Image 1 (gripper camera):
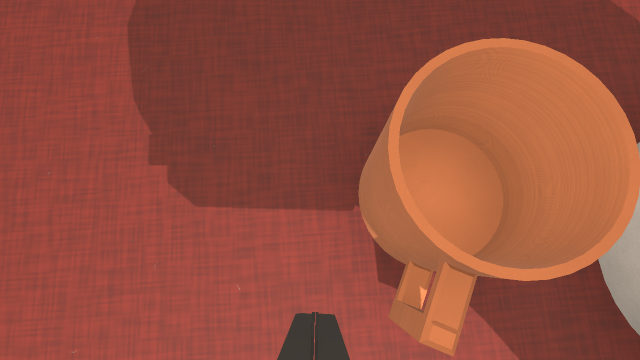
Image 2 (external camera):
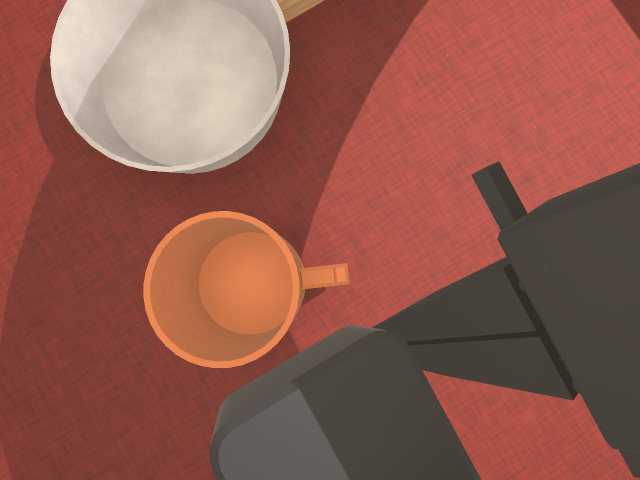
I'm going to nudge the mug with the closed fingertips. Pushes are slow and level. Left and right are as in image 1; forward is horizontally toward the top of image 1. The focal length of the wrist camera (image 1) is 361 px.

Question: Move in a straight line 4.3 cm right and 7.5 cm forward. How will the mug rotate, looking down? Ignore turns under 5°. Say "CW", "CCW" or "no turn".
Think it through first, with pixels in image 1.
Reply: The push goes from (315, 321) to (426, 116).
In image 1, it goes mostly up.
The center of mass is at (452, 193). Projected to the push's height, it's at (485, 177).
The push's line passes left of the center of mass.
Pushing up, left of the center of mass, turns it clockwise.
Answer: CW

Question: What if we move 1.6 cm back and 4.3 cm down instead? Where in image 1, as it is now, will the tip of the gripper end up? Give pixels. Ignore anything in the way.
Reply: (315, 342)

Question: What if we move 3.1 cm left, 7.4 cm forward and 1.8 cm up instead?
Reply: (222, 96)

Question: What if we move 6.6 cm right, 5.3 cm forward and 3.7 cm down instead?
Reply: (453, 189)

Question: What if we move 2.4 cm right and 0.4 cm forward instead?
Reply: (385, 308)

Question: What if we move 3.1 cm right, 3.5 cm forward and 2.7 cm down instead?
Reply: (387, 225)

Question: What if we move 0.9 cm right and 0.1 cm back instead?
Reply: (342, 323)

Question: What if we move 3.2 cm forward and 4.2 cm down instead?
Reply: (314, 234)
